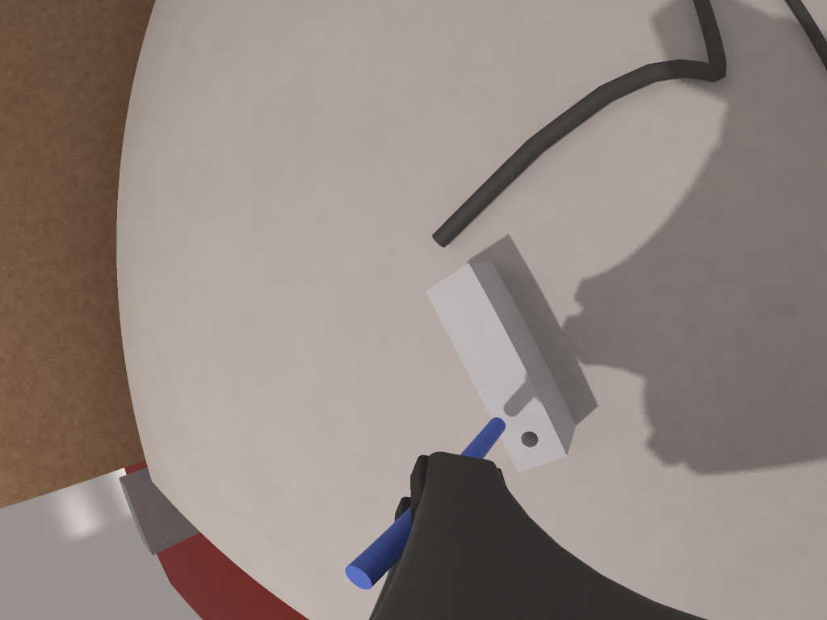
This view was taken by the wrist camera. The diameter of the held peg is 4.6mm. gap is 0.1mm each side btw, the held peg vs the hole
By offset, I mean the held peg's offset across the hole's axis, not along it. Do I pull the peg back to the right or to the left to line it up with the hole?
right
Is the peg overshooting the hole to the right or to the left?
left
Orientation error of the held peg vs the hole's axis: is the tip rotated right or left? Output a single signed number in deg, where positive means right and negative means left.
0
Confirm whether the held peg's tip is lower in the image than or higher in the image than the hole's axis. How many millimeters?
Higher, 5.6 mm
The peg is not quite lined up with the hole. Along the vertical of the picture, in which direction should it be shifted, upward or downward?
Downward
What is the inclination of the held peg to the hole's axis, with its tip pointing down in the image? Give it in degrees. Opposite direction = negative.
0
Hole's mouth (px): (529, 439)
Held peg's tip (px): (497, 425)
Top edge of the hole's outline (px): (530, 431)
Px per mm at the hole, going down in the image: 3.2
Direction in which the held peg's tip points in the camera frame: [0.51, -0.12, 0.85]
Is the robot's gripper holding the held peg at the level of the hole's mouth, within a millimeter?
No
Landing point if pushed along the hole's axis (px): (504, 416)
